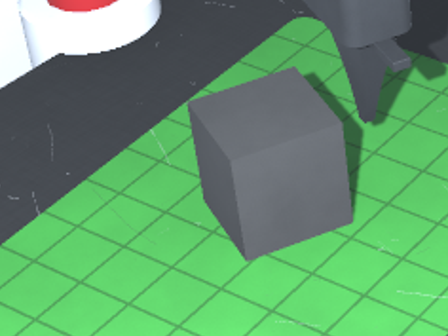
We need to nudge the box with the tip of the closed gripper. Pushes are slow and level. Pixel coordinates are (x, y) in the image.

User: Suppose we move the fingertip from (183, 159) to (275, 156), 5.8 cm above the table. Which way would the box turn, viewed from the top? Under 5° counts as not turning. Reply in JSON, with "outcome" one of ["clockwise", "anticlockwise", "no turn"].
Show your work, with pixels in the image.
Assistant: In the image, it goes mostly right.
The center of mass is at (270, 162). Projected to the push's height, it's at (265, 128).
The push's line passes below the center of mass.
Pushing right, below the center of mass, turns it counterclockwise.
Answer: {"outcome": "anticlockwise"}
